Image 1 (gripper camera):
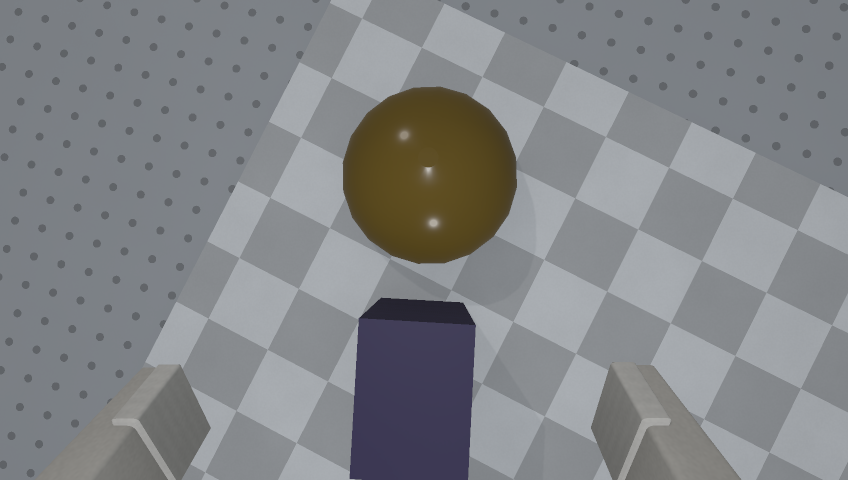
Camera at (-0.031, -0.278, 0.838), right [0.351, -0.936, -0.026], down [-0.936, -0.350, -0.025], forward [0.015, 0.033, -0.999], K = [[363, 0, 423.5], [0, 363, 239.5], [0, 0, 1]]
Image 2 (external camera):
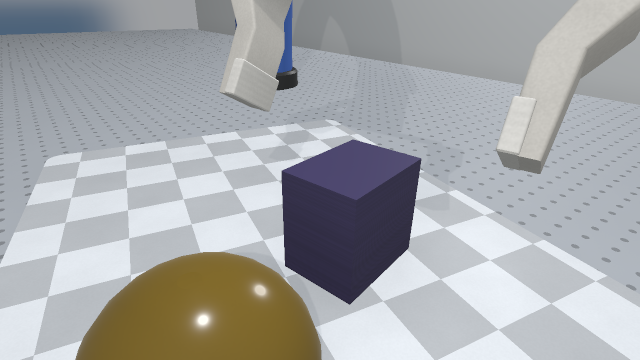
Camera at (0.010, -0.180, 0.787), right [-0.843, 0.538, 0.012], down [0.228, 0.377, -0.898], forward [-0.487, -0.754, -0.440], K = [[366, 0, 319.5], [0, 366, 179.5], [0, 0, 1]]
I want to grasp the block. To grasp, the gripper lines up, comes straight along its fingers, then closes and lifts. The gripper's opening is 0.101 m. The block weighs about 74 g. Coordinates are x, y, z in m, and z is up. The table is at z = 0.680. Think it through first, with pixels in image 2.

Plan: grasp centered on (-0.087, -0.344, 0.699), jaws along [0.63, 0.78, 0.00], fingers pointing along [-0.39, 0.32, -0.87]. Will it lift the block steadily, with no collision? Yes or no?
Open fingertips: (289, 218) and (317, 141)
Their height above the table: 0.019 m
Way in: a finger hits the block at (282, 183).
Answer: No
